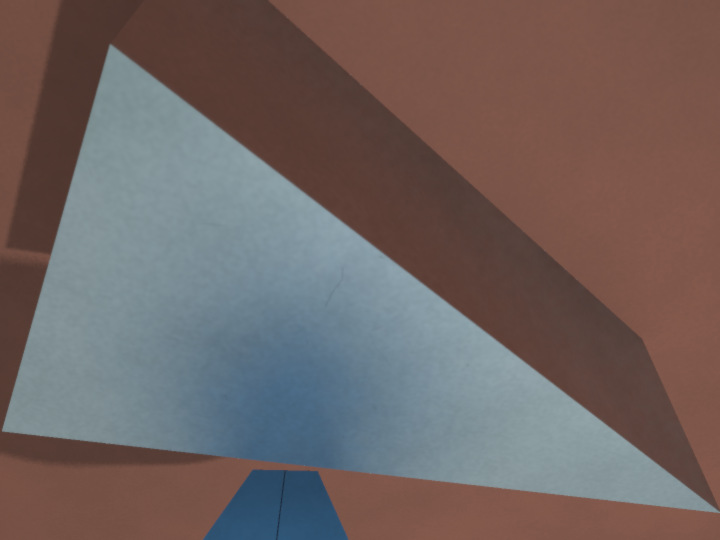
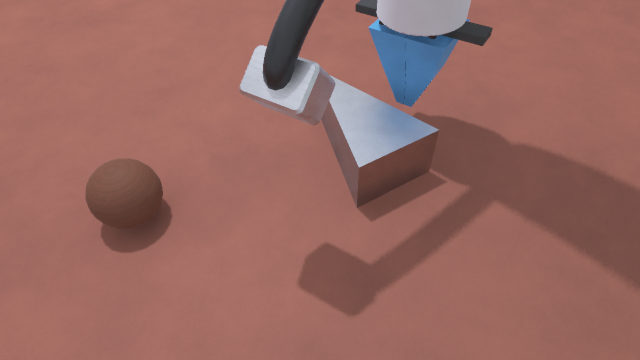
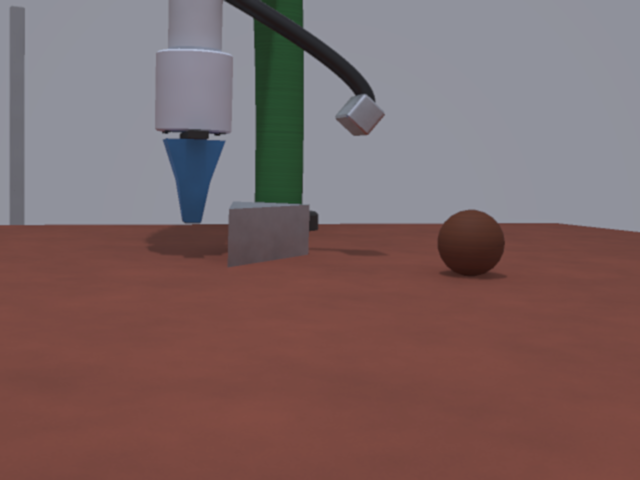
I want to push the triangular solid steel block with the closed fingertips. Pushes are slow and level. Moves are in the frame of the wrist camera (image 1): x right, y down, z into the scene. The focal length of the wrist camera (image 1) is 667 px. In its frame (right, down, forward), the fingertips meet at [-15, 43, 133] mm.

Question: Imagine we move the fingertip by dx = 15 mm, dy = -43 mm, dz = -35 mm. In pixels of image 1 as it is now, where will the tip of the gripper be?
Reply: [366, 271]

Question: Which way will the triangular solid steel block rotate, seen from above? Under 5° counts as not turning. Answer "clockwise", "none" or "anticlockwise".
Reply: anticlockwise
